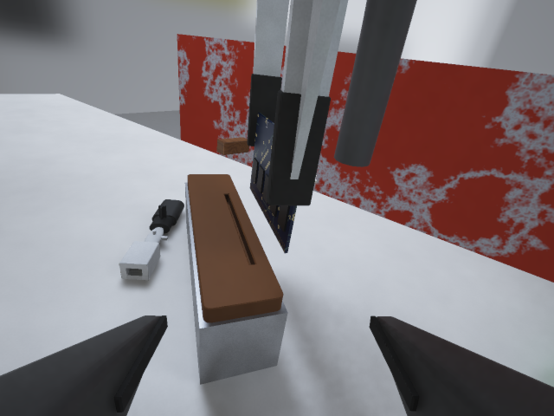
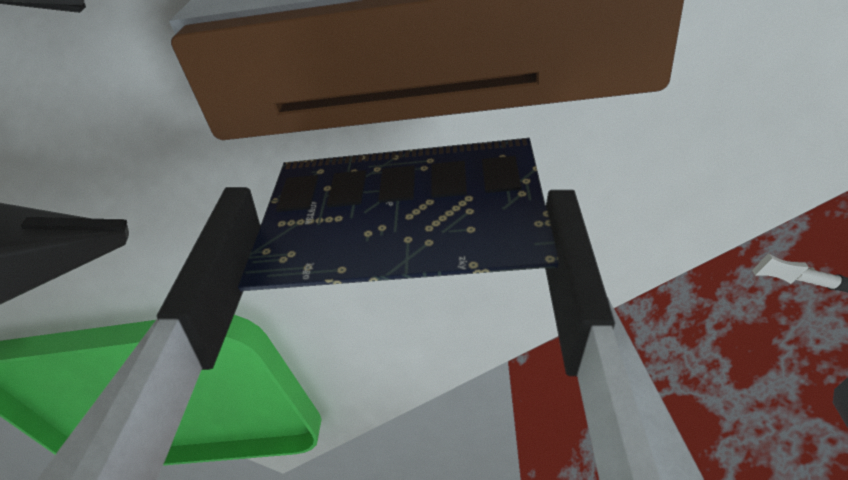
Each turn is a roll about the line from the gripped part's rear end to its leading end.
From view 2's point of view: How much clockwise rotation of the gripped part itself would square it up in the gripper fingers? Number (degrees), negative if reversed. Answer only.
7
